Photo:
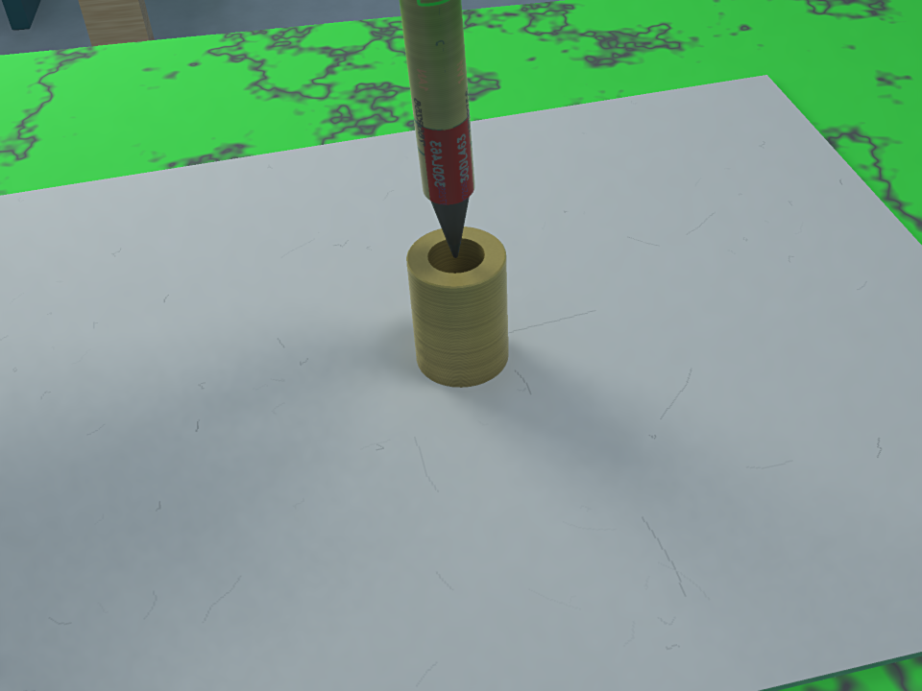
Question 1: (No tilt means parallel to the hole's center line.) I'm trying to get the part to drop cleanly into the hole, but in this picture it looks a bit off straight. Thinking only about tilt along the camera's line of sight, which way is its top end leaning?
Toward the camera

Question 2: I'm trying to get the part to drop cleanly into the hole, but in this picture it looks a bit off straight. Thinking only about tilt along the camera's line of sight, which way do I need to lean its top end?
Away from the camera

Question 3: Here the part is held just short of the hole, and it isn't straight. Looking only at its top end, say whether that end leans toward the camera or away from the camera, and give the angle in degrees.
Toward the camera, 7°

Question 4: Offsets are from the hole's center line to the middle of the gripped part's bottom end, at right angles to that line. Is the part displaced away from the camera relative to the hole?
No
